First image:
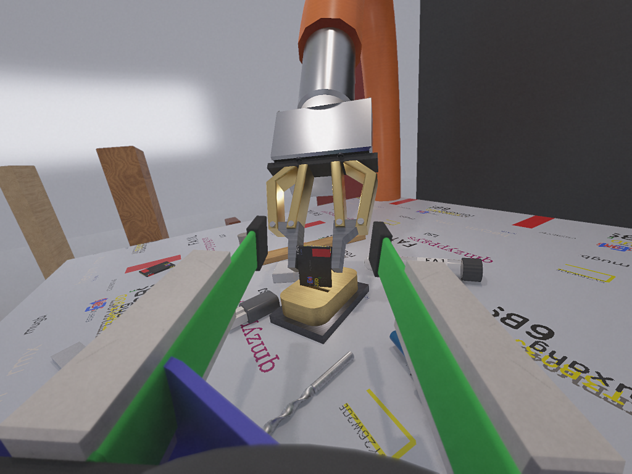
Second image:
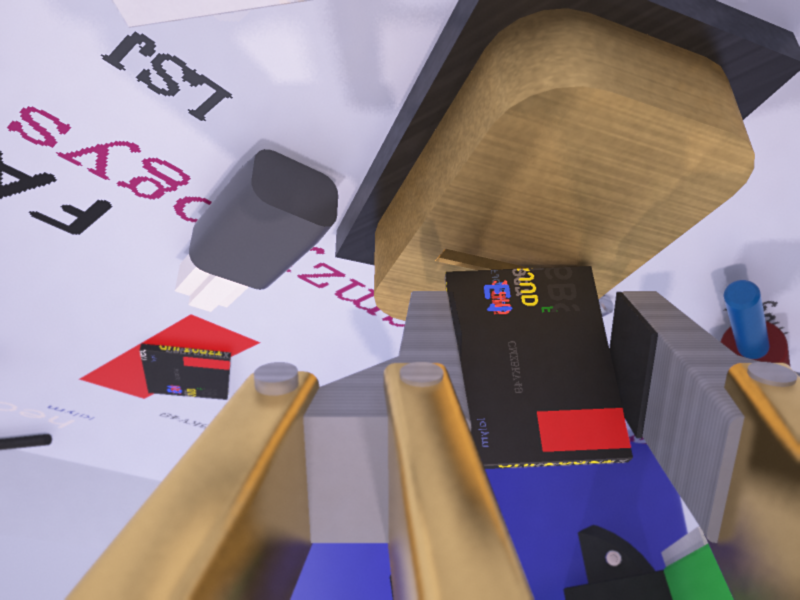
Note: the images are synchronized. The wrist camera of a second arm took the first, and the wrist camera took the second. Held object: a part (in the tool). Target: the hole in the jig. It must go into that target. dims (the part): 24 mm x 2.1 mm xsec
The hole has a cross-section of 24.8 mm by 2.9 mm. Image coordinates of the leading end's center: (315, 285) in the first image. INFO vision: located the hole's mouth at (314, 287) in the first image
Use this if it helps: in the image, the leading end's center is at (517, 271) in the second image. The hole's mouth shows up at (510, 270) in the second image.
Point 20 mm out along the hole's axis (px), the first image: (311, 262)
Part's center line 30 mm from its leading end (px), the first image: (313, 248)
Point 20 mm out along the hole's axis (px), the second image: (521, 382)
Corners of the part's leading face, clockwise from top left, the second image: (445, 270), (591, 265), (588, 271), (444, 277)
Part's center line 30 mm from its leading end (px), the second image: (545, 450)
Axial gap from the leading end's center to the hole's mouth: 0.7 mm
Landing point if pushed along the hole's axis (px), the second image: (516, 267)
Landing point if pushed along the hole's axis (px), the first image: (316, 286)
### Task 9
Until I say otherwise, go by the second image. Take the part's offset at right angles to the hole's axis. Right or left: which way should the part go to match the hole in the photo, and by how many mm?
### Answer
Left, 1.1 mm
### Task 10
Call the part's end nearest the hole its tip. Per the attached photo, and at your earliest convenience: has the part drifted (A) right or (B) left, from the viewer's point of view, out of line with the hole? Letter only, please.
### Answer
A
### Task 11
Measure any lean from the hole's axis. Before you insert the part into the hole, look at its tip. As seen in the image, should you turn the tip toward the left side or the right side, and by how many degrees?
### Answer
The right side, 2 degrees
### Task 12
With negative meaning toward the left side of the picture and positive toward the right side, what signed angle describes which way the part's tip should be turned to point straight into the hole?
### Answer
+2°
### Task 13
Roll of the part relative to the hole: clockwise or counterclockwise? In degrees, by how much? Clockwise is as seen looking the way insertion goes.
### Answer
Counterclockwise, 21°
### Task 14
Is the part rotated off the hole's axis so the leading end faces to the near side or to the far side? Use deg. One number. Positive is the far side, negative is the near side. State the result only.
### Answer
-2
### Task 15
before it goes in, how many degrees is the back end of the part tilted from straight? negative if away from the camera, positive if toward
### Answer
-2°
